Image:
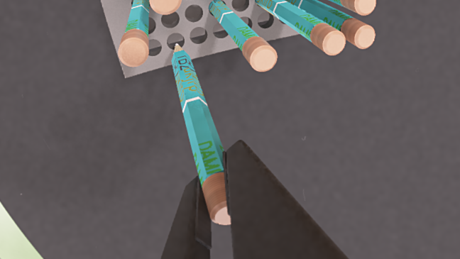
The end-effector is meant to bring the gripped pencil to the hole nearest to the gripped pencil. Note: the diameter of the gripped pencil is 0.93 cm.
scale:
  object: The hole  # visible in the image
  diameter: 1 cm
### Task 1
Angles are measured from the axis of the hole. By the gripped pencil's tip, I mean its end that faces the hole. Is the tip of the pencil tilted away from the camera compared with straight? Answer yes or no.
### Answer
no
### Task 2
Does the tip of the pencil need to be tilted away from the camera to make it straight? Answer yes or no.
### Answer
yes
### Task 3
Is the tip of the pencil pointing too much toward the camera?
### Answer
Yes
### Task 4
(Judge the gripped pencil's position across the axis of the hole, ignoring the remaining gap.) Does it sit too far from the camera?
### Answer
Yes.
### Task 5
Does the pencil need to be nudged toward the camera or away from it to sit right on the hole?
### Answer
Toward it
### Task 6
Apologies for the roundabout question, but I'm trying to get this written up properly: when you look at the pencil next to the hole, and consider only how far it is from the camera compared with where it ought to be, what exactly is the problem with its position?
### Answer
It's too far from the camera
